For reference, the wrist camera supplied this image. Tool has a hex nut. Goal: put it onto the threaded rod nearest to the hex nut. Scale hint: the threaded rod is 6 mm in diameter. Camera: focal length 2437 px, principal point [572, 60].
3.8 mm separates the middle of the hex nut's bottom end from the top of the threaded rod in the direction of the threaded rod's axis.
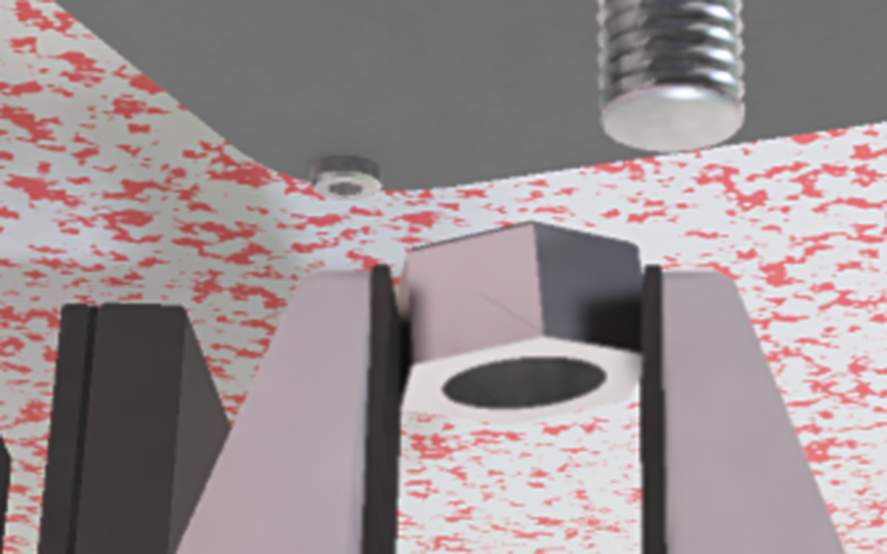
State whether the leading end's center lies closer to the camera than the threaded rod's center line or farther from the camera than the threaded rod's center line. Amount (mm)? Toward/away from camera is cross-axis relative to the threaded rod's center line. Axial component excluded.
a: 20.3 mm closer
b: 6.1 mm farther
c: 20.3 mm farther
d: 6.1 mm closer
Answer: b
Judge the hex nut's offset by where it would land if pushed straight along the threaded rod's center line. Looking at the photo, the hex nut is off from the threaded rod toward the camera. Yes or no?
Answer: No
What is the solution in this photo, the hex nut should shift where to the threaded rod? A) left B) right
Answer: B
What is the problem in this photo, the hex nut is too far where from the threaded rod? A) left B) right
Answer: A
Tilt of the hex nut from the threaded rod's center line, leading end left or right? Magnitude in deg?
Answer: 5° left
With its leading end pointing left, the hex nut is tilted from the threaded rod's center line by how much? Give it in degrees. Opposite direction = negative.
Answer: +5
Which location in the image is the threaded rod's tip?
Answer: [671, 124]
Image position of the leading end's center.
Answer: [514, 267]
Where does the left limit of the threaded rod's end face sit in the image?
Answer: [599, 124]
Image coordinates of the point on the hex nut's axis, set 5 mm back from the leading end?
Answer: [524, 381]
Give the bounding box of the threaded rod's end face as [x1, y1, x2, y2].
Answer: [600, 93, 742, 153]
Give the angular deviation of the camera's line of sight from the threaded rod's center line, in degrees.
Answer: 66
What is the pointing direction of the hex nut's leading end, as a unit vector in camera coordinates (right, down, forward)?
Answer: [-0.09, -0.90, 0.43]
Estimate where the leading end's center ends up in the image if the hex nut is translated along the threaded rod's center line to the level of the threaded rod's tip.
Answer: [515, 183]
